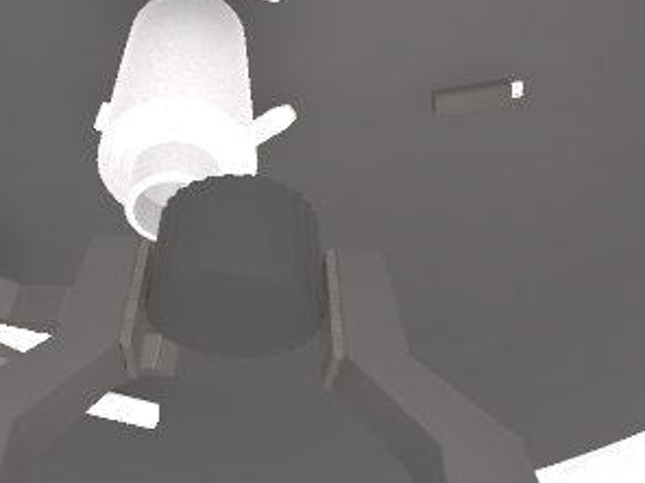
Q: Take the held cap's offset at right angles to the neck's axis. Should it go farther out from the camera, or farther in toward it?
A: Farther out from the camera, 19.4 mm.
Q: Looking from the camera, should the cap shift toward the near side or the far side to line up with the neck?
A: Far side
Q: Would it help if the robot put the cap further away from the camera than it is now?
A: Yes
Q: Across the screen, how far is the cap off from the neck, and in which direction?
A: 15.9 mm to the right
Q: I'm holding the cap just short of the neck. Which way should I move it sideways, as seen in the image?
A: Left.
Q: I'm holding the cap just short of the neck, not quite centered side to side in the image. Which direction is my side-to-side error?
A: Rightward.
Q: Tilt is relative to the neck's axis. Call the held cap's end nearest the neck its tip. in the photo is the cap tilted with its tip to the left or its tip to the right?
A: right
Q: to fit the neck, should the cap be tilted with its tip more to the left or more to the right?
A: left
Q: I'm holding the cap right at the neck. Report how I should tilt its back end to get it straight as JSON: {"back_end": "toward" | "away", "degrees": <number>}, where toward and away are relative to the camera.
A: {"back_end": "toward", "degrees": 6}
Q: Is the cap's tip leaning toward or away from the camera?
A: It's leaning toward the camera.
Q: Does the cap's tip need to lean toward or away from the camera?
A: It needs to lean away from the camera.
